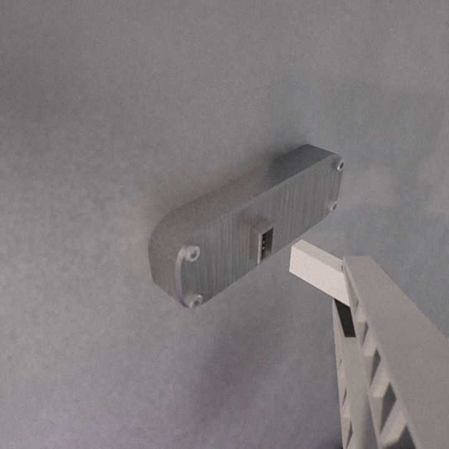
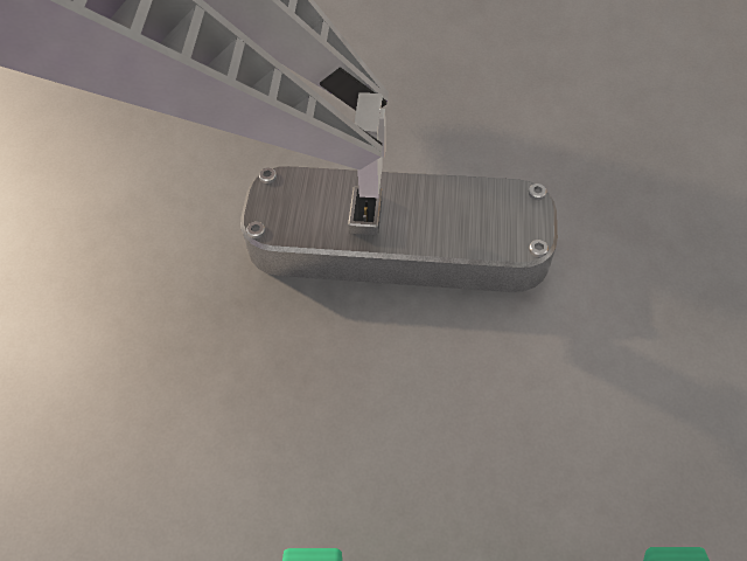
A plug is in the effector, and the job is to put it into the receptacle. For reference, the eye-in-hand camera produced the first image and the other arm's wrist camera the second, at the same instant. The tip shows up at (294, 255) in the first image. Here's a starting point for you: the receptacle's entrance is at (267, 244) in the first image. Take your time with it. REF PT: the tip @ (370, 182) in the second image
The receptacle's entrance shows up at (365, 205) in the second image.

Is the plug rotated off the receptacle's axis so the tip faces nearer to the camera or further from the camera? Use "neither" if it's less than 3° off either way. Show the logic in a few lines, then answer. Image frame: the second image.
If it were straight, the plug would be seen about 39° from end-on
It's seen about 39° from end-on
Its back end leans 39 - 39 = 0°
Answer: neither
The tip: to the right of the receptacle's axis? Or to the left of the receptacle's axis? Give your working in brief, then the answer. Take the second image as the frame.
Tip at (370, 182), receptacle at (365, 205)
Gap along the axis ≈ 10.1 mm
Pushed straight in, it lands at (371, 205)
Its miss has a component of 6.6 px to the right
Scale that way ≈ 3.64 px/mm
Offset = 6.6 / 3.64 = 1.8 mm
Answer: Right
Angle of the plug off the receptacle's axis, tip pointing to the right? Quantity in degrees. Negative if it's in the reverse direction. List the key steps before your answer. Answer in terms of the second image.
Tip at (370, 182)
20 mm back along its center line: (368, 129)
If it were straight, that would be at (368, 129)
The difference has a component of 0.0 px to the right
At about 4.16 px/mm, that's 0.0 / 4.16 = 0.0 mm
Its back end leans asin(0.0 / 20) = 0° that way
Answer: 0
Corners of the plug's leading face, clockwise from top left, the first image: (291, 245), (300, 238), (297, 263), (288, 270)
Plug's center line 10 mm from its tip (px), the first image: (320, 269)
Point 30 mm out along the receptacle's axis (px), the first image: (345, 287)
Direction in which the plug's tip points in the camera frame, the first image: [-0.71, -0.40, 0.58]
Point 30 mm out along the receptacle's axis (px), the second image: (361, 129)
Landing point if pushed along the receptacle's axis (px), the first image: (270, 241)
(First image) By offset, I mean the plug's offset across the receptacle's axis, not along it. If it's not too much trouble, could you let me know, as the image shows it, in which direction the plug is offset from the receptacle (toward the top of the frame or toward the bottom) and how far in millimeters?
Toward the top of the frame, 1.3 mm
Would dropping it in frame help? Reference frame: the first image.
Yes
